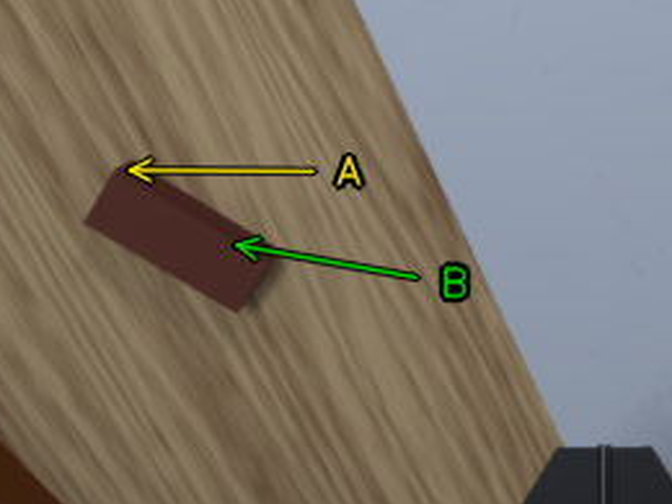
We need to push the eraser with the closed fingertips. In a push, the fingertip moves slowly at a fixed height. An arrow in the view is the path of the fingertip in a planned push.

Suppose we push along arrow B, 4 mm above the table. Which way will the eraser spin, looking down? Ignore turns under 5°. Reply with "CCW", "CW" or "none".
none
